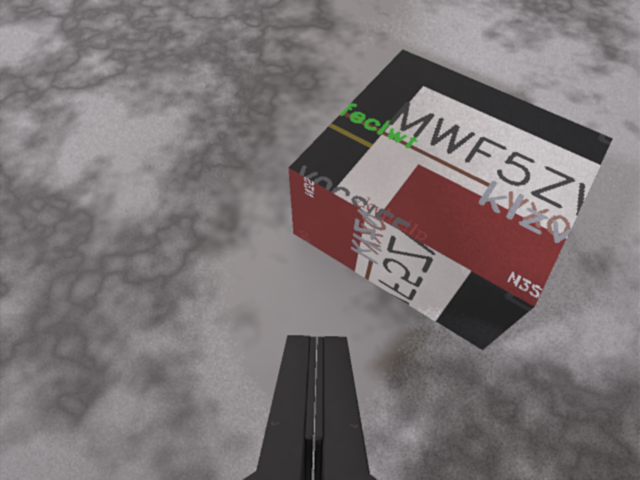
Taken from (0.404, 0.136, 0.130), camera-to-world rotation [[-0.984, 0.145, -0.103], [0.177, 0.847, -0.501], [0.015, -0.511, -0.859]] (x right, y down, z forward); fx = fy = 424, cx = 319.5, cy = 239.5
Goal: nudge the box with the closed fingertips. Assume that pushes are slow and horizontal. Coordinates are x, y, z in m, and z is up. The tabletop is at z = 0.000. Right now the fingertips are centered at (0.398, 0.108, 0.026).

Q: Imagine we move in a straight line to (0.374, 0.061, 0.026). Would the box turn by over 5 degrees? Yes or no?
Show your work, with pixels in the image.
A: The push goes from (316, 359) to (368, 193).
In the image, it goes mostly up.
The center of mass is at (440, 190). Projected to the push's height, it's at (446, 174).
The push's line passes left of the center of mass.
Pushing up, left of the center of mass, turns it clockwise.
Answer: Yes

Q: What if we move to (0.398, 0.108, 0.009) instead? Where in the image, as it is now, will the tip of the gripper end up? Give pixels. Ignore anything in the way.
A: (315, 375)

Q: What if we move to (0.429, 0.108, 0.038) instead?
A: (173, 368)
